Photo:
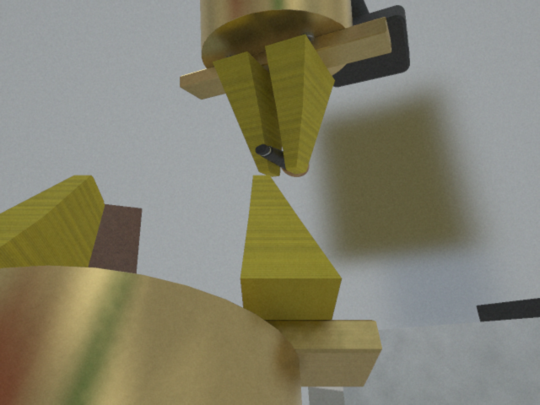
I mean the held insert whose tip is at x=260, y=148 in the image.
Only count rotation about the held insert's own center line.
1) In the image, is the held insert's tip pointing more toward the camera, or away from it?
toward
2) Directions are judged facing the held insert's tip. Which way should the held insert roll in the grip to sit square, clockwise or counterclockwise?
clockwise
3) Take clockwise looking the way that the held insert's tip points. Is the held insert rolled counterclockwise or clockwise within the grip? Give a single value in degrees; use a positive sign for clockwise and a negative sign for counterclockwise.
18
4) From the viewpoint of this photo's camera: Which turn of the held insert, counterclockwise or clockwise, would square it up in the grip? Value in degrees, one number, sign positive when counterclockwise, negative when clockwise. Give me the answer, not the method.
-18
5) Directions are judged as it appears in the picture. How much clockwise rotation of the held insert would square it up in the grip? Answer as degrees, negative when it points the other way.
18
